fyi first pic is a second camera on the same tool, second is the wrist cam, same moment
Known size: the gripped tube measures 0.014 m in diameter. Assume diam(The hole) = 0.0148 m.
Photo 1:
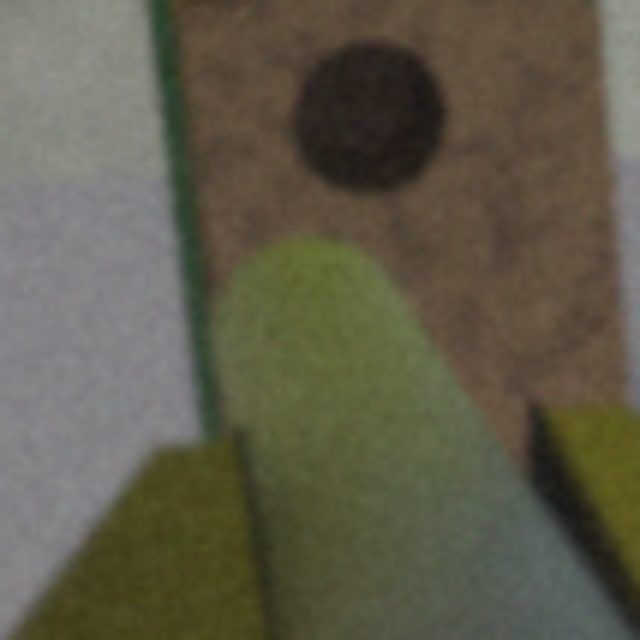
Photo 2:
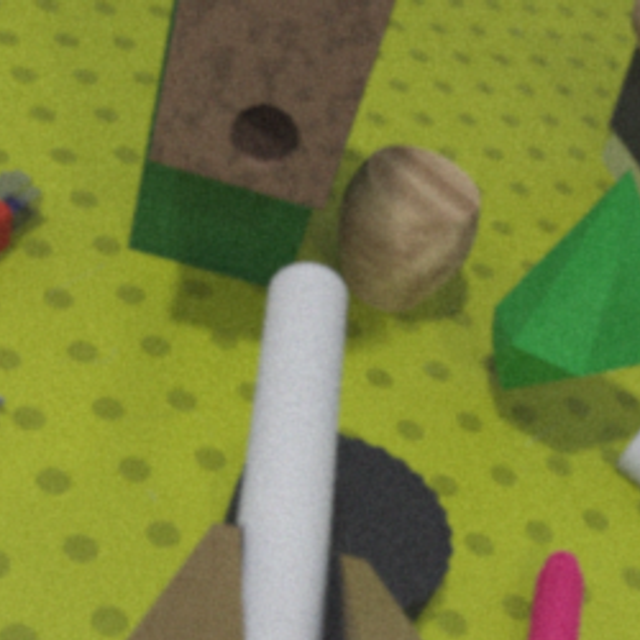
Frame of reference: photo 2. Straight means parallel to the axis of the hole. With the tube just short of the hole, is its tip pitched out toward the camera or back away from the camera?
Out toward the camera
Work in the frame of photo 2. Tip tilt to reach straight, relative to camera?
3° away from the camera.
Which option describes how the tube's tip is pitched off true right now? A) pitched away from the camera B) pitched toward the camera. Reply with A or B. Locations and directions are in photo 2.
B
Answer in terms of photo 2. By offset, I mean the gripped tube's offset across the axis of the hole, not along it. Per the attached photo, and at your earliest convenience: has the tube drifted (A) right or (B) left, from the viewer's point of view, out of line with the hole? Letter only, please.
A
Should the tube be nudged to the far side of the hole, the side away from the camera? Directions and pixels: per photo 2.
Yes
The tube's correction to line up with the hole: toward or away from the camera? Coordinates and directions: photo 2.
Away
